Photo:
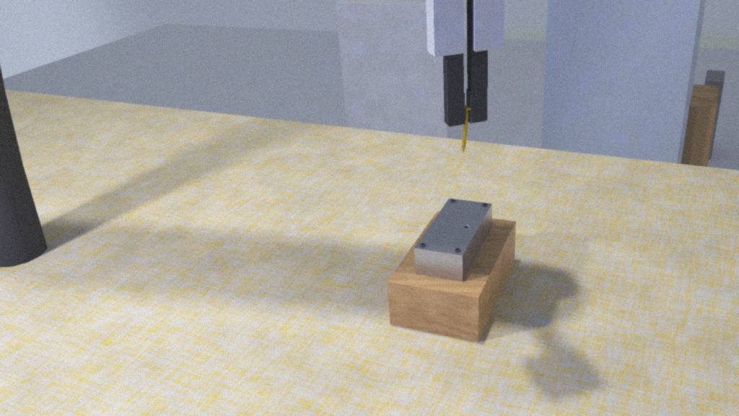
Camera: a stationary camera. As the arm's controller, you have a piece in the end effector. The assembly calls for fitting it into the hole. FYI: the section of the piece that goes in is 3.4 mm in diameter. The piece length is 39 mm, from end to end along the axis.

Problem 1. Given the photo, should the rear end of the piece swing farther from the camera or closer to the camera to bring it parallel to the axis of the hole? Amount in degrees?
closer, 2 degrees
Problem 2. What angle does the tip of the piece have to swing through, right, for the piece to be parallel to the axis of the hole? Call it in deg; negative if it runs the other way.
6
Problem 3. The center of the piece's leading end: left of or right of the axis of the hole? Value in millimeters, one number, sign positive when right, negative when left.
-2.5
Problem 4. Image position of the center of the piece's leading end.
(462, 153)
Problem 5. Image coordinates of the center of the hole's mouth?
(466, 226)
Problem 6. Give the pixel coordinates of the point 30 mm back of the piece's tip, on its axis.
(466, 117)
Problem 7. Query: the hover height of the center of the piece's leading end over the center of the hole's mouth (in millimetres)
67.1 mm
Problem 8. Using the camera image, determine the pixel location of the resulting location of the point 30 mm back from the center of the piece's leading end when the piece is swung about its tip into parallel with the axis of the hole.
(462, 117)
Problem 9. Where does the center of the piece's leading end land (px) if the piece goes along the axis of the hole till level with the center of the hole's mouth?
(463, 225)
